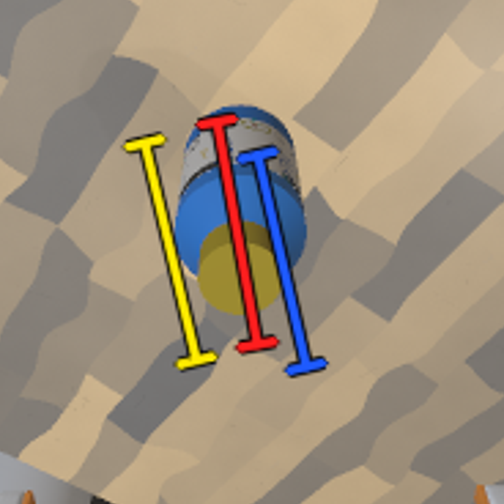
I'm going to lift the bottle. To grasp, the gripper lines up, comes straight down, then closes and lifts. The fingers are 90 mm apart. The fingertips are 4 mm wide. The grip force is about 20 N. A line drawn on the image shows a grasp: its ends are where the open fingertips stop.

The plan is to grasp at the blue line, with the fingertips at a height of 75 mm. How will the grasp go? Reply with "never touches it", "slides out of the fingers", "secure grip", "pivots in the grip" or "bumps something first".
slides out of the fingers
